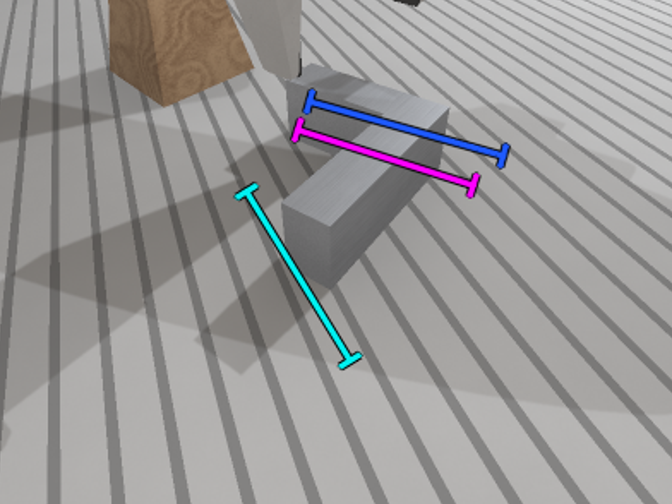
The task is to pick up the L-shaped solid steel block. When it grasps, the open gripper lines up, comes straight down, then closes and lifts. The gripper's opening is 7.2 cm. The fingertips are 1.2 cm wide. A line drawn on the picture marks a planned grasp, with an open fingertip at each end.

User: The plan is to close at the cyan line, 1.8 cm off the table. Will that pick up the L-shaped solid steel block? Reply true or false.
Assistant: false
